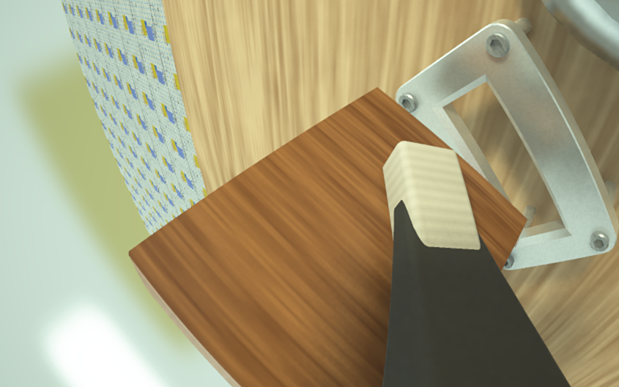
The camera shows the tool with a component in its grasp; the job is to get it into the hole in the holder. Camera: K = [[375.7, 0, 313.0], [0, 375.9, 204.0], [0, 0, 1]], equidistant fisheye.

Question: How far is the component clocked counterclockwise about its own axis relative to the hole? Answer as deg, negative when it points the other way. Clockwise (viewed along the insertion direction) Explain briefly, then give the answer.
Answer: Across its leading end, its midline runs from (367, 109) to (507, 234)
Matched to the hole, that would run from (383, 89) to (483, 245)
So it's rolled about 21° counterclockwise
Answer: 21
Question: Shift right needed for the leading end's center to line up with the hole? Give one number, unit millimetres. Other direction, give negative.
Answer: 15.0
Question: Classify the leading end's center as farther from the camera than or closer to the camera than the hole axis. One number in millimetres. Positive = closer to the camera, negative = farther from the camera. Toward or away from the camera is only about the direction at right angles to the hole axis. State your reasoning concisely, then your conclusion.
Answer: Leading end at (438, 169), hole at (505, 170)
Gap along the axis ≈ 21.1 mm
Pushed straight in, it lands at (468, 136)
Its miss has a component of 3.5 px closer to the camera
Scale that way ≈ 2.72 px/mm
Offset = 3.5 / 2.72 = 1.3 mm
Answer: 1.3
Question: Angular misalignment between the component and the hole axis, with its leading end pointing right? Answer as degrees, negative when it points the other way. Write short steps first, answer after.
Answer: Leading end at (438, 169)
50 mm back along its center line: (307, 303)
If it were straight, that would be at (307, 303)
The difference has a component of 0.0 px right
At about 5.42 px/mm, that's 0.0 / 5.42 = 0.0 mm
Its back end leans asin(0.0 / 50) = 0° that way
Answer: 0
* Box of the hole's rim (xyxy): [439, 83, 564, 242]
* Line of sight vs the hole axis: 35°
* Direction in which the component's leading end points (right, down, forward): [0.66, -0.54, 0.52]
